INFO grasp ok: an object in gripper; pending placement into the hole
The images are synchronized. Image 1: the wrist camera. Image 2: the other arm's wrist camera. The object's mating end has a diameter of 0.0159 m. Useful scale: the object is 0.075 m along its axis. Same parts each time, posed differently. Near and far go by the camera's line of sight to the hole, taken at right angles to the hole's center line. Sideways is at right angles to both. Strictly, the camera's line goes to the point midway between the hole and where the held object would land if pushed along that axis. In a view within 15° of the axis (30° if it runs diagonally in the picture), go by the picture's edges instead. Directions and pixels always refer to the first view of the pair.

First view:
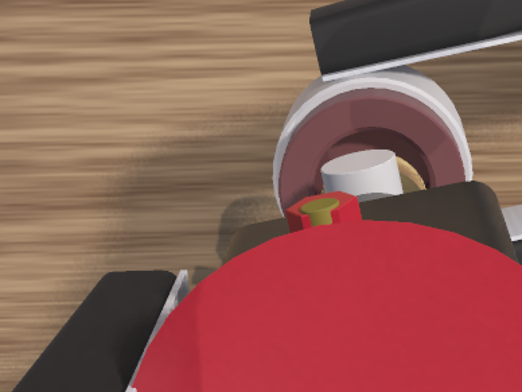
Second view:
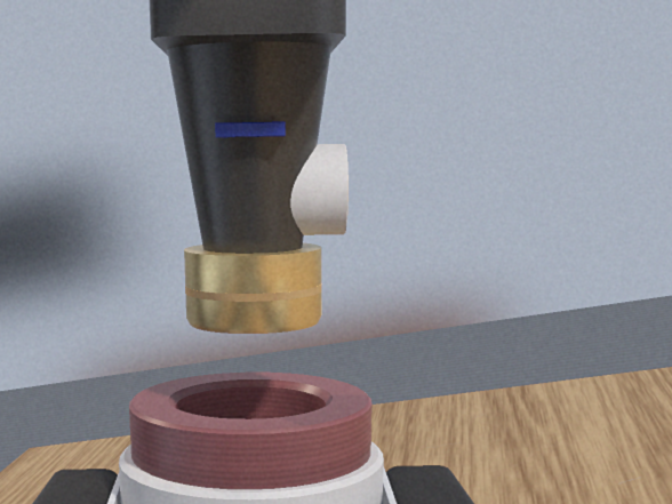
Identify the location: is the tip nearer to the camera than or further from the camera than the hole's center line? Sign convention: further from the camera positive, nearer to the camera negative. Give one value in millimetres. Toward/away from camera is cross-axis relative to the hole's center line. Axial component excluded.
-0.6
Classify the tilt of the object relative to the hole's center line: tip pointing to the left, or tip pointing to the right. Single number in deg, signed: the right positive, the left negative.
0
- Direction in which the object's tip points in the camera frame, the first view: [0.00, -0.30, 0.95]
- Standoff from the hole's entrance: 9.3 mm

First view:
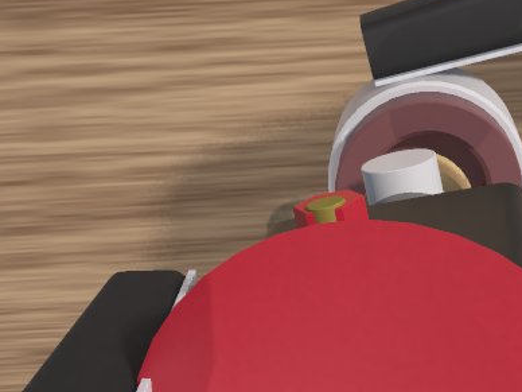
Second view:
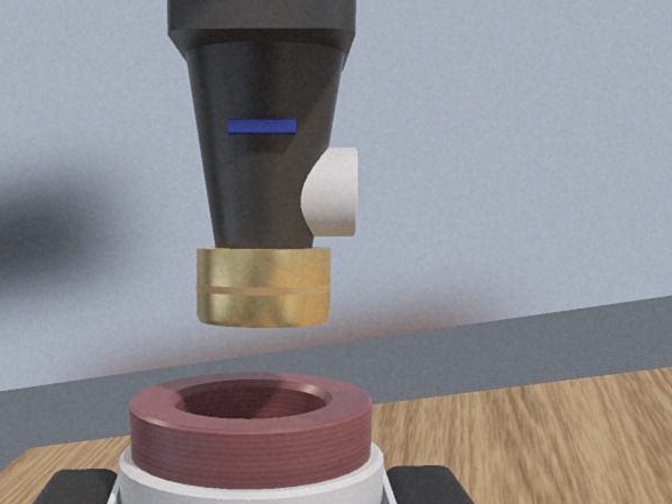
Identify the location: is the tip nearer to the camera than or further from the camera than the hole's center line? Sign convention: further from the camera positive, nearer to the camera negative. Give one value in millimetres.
-1.4
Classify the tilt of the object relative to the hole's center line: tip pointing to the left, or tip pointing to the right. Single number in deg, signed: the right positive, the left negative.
4
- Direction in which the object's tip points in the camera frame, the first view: [0.09, -0.30, 0.95]
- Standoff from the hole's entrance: 9.1 mm

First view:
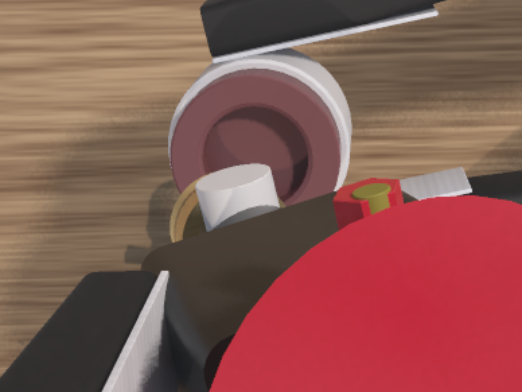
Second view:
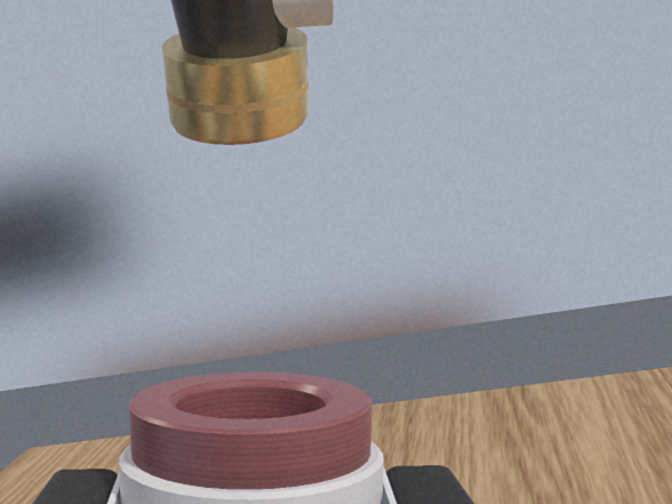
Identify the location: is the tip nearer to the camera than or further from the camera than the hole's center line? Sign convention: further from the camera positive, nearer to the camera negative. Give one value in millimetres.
1.7
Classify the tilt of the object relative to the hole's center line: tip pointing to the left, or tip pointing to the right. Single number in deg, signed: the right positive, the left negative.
-19
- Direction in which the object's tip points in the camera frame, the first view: [-0.37, -0.24, 0.90]
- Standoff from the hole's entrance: 32.4 mm

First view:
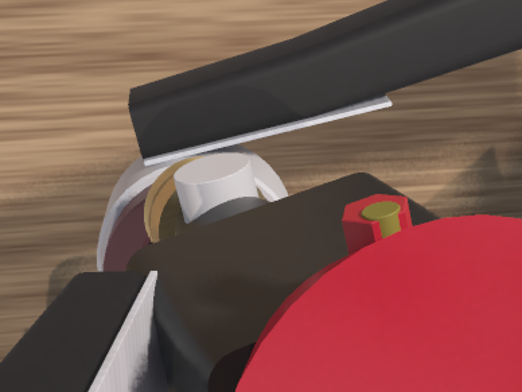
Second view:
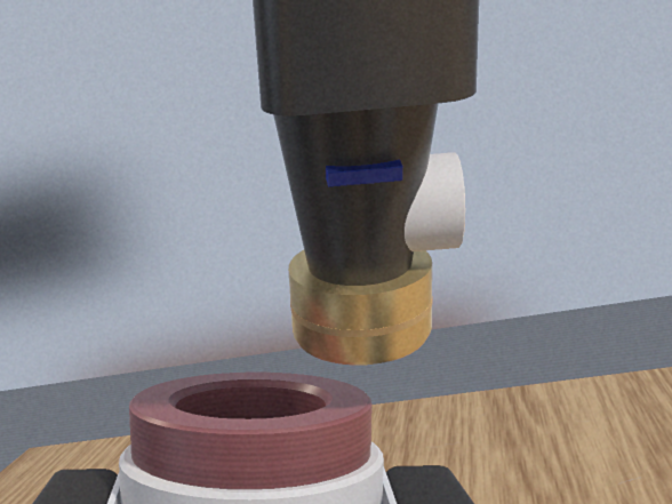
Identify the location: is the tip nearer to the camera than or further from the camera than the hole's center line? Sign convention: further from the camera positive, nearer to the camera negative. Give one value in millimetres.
-13.3
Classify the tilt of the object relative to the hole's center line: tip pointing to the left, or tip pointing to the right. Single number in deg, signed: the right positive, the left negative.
-18
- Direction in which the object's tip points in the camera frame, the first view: [-0.42, -0.28, 0.86]
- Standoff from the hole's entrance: 8.3 mm

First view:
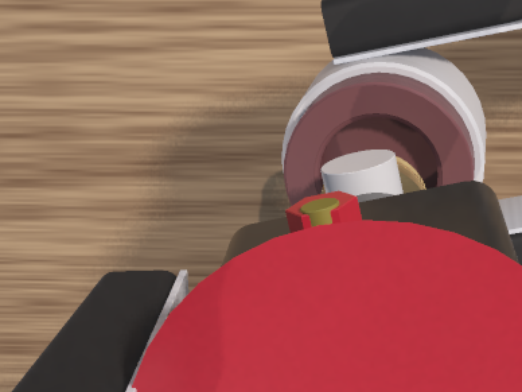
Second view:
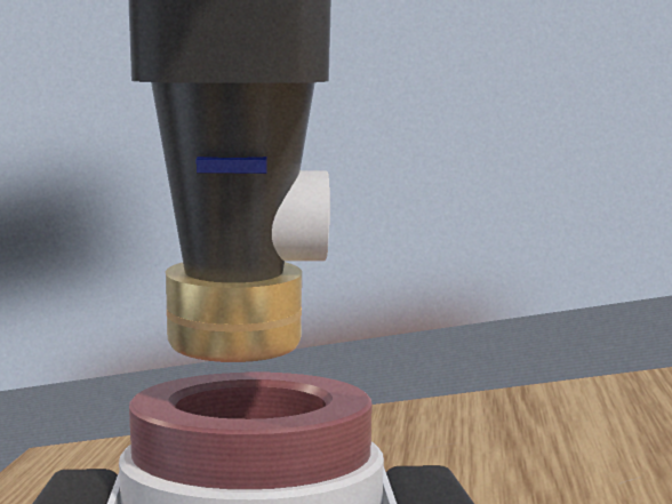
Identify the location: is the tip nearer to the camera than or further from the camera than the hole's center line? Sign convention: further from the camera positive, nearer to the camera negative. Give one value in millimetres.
1.8
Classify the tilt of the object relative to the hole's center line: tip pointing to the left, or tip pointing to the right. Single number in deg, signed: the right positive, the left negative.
-5
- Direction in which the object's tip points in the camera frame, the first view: [0.00, -0.30, 0.95]
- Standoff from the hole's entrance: 6.7 mm

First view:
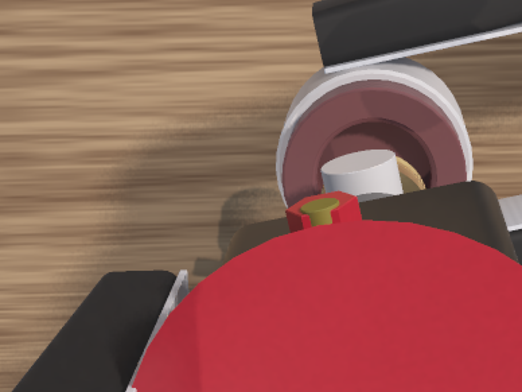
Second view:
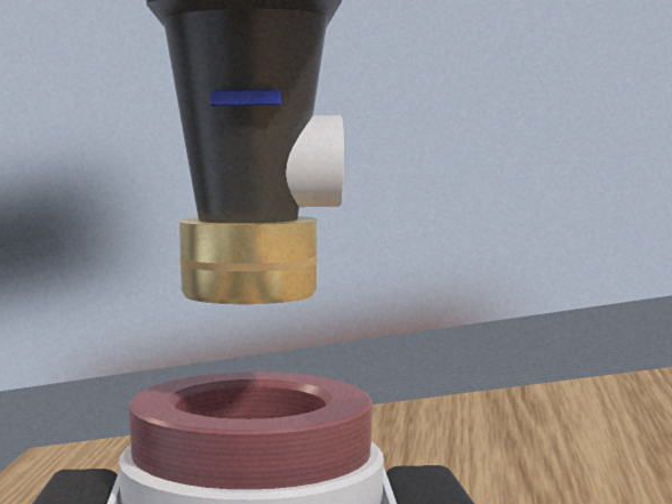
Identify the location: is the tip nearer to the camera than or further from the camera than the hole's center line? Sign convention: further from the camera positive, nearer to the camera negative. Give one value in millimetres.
0.0
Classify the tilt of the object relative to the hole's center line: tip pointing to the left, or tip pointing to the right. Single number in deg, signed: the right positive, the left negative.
0
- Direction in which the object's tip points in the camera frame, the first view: [0.00, -0.30, 0.95]
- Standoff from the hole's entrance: 12.5 mm
